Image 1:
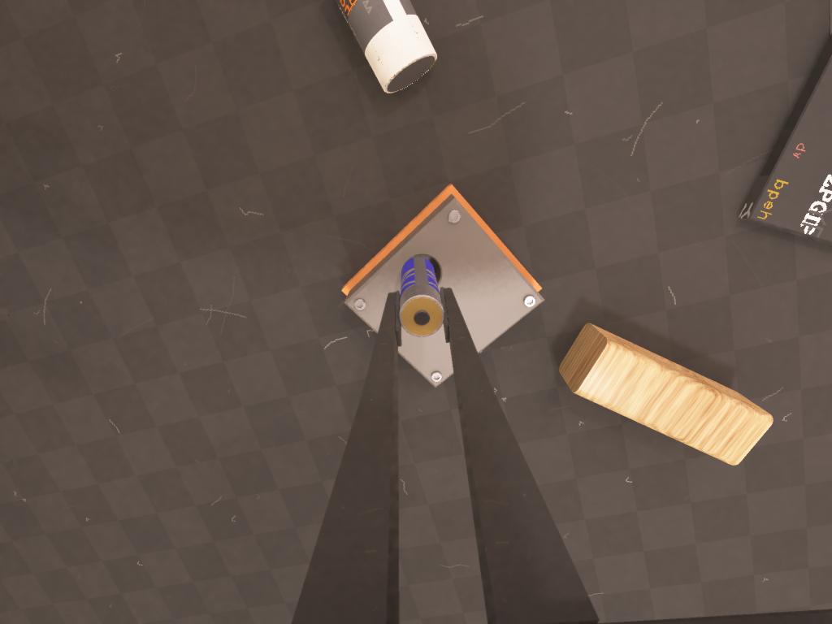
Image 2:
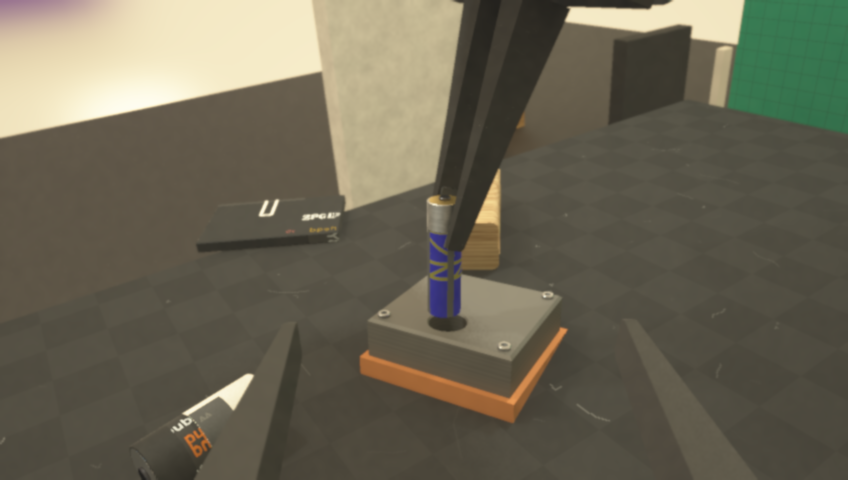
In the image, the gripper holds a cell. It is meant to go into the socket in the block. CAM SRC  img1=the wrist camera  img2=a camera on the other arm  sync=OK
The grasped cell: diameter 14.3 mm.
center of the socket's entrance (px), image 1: (422, 273)
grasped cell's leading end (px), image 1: (417, 272)
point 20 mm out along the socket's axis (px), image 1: (423, 287)
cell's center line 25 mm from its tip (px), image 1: (419, 291)
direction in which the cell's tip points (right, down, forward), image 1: [-0.02, -0.37, 0.93]
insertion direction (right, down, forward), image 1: [-0.01, -0.36, 0.93]
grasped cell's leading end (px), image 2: (444, 310)
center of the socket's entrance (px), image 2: (447, 321)
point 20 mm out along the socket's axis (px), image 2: (448, 280)
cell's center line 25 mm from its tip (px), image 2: (444, 257)
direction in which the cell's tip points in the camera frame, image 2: [0.01, 0.94, 0.35]
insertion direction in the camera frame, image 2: [0.01, 0.93, 0.36]
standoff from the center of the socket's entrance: 7 mm
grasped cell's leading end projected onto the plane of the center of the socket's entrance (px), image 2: (444, 324)
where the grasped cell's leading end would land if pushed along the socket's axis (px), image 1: (417, 268)

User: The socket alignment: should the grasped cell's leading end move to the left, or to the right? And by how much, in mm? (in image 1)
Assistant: 2 mm right

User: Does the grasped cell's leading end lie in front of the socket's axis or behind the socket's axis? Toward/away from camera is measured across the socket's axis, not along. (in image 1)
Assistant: in front

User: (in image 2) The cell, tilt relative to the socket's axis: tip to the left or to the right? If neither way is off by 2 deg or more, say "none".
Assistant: none
